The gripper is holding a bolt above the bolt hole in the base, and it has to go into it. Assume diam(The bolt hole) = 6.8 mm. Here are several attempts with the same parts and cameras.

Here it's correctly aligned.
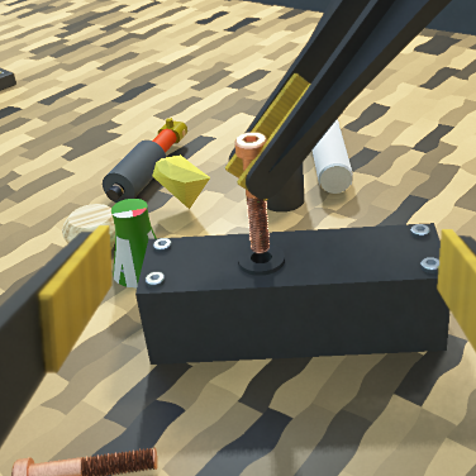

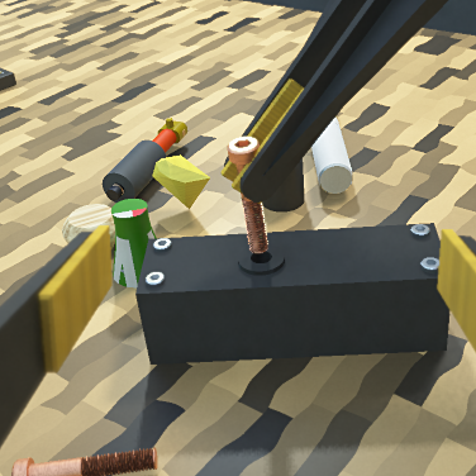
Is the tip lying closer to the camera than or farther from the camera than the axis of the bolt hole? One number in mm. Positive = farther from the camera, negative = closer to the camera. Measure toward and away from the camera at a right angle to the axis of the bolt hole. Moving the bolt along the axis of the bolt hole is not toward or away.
2

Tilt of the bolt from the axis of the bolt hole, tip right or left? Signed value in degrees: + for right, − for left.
3
